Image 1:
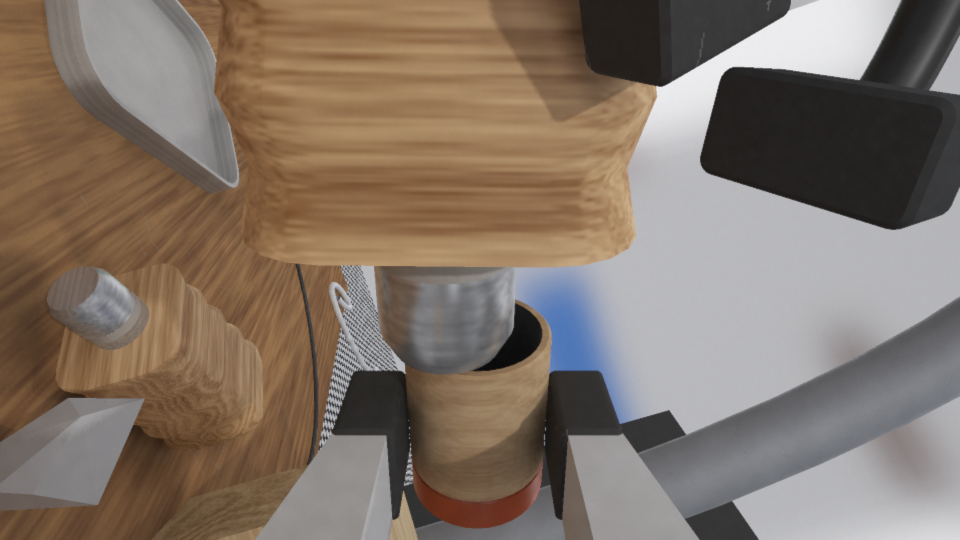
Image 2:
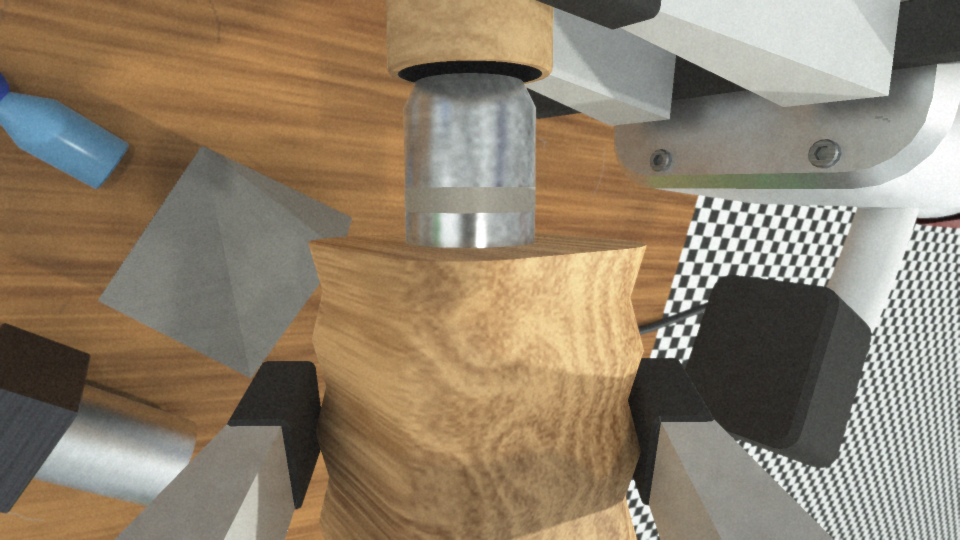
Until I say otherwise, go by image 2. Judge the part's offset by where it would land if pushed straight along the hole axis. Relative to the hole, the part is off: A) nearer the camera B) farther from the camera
B
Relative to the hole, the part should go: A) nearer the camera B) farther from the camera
A
